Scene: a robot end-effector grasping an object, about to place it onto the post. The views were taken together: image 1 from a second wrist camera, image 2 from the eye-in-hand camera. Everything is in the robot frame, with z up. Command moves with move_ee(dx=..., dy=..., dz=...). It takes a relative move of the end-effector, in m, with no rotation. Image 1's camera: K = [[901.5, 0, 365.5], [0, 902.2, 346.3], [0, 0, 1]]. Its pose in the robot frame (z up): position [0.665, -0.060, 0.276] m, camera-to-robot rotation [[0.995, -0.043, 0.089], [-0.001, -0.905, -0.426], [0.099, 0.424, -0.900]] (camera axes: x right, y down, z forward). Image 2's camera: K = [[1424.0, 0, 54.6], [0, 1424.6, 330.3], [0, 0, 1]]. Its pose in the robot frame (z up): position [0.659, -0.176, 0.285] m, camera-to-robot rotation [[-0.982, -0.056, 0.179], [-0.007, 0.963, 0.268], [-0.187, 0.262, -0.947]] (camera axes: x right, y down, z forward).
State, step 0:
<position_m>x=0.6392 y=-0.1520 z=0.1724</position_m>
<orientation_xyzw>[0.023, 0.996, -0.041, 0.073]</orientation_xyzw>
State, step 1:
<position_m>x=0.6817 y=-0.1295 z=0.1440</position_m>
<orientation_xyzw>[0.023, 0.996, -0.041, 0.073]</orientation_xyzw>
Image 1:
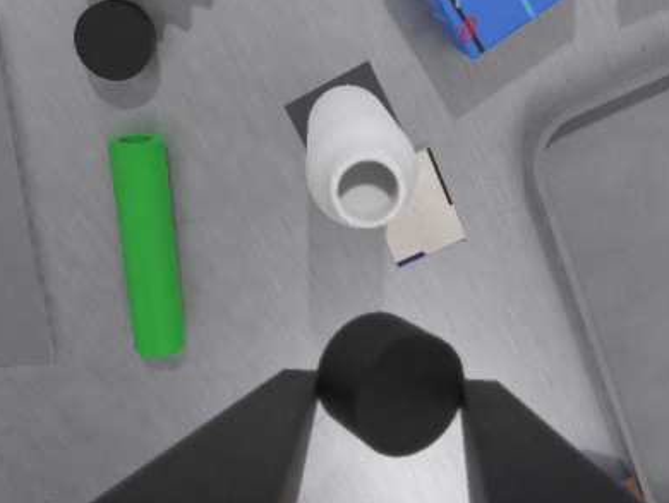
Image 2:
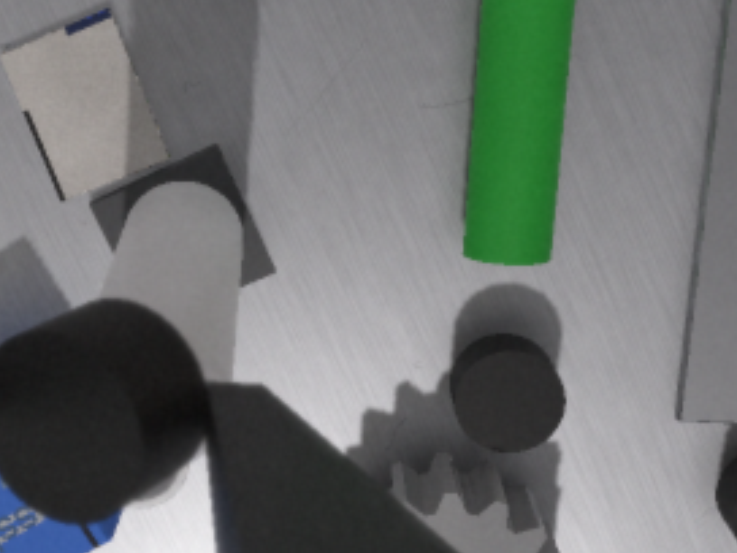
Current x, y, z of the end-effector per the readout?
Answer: x=0.6817 y=-0.1295 z=0.1440
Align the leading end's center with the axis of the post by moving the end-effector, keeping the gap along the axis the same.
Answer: move_ee(dx=0.0019, dy=0.0240, dz=-0.0019)
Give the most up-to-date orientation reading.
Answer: [0.023, 0.996, -0.041, 0.073]
